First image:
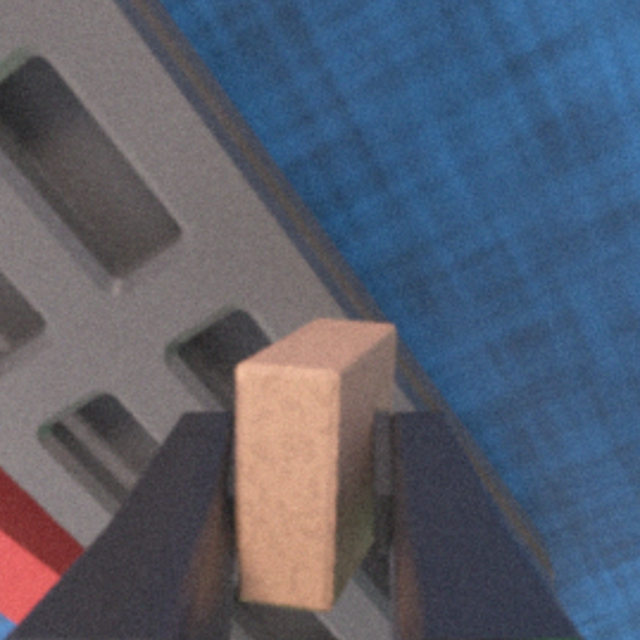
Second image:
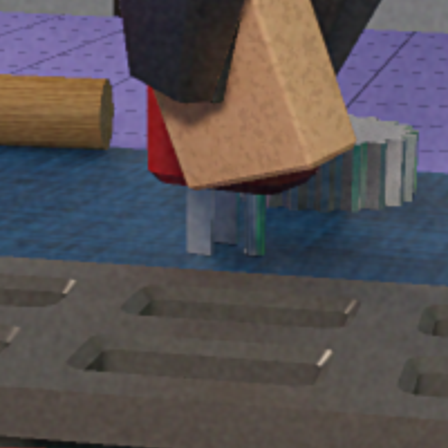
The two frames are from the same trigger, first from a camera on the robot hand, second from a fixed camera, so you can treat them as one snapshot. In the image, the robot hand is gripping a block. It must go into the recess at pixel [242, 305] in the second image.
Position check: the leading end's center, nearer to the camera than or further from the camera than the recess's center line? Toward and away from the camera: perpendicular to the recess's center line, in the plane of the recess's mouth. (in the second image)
Further
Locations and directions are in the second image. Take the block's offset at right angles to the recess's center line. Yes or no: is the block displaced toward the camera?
No
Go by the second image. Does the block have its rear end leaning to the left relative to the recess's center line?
Yes
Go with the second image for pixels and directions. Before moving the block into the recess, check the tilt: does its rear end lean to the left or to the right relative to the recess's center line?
Left
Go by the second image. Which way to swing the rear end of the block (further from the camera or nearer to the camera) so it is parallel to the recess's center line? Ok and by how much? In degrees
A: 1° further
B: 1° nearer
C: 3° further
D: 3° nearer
D
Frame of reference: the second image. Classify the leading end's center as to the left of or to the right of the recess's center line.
Right
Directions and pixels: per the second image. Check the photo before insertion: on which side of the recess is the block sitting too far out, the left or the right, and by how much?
The right, 5 mm
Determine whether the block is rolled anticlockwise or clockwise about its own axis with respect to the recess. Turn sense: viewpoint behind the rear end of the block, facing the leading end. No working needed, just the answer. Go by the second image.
Clockwise
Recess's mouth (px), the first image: [265, 405]
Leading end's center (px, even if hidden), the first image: [352, 421]
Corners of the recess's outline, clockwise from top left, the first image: [170, 354], [241, 309], [355, 453], [287, 490]
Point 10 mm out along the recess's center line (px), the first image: [259, 436]
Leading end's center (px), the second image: [272, 169]
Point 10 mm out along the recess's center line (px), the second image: [243, 245]
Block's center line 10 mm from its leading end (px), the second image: [252, 113]
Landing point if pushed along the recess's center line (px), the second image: [270, 279]
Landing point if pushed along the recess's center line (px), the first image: [355, 361]
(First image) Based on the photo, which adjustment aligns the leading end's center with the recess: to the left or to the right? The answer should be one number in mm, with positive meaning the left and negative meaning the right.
+14
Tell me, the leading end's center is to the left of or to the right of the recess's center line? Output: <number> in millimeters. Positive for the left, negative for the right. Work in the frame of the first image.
-14
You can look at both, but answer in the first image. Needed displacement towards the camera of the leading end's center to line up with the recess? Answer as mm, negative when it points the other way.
-11
